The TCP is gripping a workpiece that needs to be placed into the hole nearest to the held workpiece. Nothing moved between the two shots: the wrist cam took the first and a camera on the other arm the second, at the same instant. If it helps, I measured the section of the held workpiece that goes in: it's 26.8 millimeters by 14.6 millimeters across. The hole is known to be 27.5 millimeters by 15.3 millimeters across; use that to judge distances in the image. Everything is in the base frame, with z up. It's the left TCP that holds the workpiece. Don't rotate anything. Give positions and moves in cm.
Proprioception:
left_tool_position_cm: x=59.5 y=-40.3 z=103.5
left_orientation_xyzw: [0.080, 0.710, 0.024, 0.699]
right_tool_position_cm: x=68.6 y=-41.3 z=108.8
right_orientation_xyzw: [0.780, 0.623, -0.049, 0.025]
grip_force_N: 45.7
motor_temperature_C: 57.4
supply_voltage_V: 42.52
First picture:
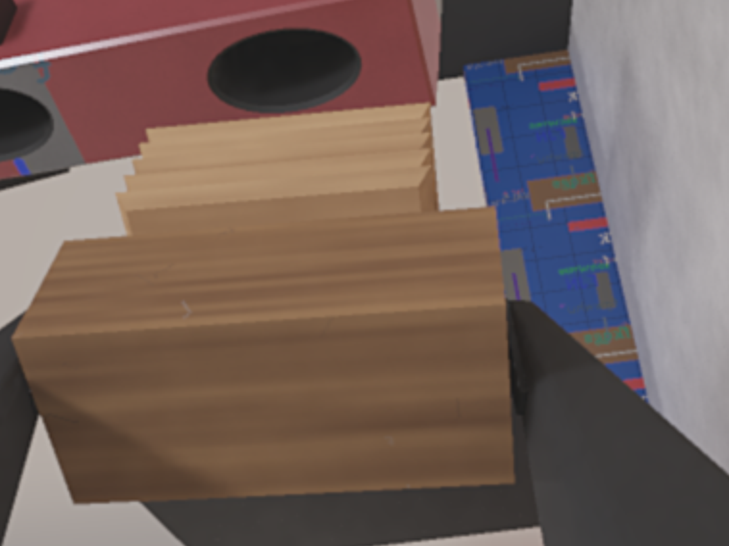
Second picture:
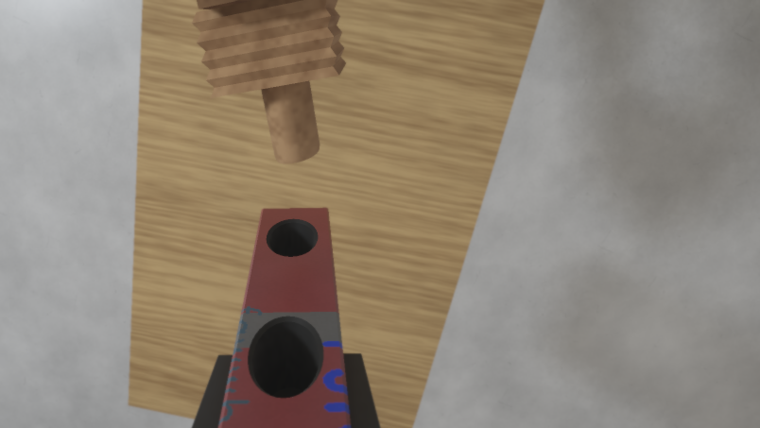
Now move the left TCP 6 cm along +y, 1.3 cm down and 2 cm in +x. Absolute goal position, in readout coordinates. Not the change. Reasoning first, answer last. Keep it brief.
Now at x=59.5 y=-40.3 z=103.5
Move by x=2.0 y=6.0 z=-1.3
x: 59.5 + 2.0 = 61.5
y: -40.3 + 6.0 = -34.3
z: 103.5 - 1.3 = 102.2
=> x=61.5 y=-34.3 z=102.2
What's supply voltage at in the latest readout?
42.52 V
